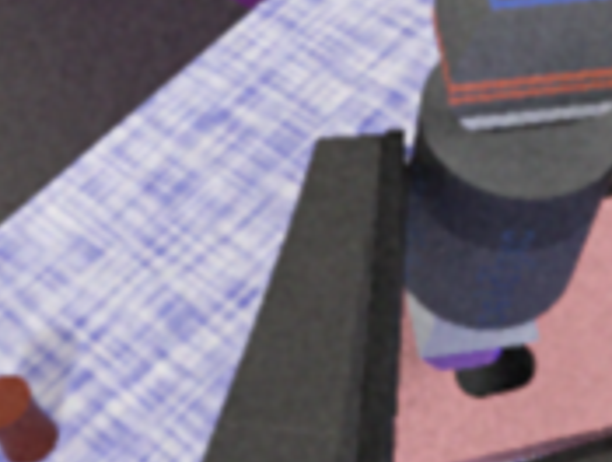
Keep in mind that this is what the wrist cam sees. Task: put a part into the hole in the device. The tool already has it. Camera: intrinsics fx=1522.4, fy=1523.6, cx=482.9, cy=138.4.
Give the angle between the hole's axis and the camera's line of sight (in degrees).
10
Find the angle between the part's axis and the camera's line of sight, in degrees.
24
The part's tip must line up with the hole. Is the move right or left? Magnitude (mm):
3.9 mm right
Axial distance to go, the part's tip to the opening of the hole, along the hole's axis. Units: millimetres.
Hard to tell when looking along the axis: about 0 to 14 mm. A look from the side would settle it.
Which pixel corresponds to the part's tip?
(460, 346)
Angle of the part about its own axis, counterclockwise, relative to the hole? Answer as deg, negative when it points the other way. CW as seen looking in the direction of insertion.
-3
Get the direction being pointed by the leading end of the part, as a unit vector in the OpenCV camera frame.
[-0.12, 0.51, 0.85]
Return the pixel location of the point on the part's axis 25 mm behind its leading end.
(496, 216)
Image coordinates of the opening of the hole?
(495, 368)
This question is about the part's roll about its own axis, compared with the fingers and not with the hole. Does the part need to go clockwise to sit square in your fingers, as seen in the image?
Yes
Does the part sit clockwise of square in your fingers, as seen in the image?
No
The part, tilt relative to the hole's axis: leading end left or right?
Left
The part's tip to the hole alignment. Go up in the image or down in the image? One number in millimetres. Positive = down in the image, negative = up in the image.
0.3
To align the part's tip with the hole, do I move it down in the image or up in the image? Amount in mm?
0.3 mm down
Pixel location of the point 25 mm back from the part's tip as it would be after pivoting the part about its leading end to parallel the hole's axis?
(474, 289)
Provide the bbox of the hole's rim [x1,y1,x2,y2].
[453, 339, 536, 398]
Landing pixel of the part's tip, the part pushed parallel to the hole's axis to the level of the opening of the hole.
(455, 365)
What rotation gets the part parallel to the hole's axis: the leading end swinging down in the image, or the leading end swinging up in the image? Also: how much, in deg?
13° up
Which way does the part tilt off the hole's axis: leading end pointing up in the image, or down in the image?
Down
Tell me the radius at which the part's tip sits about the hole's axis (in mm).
3.9
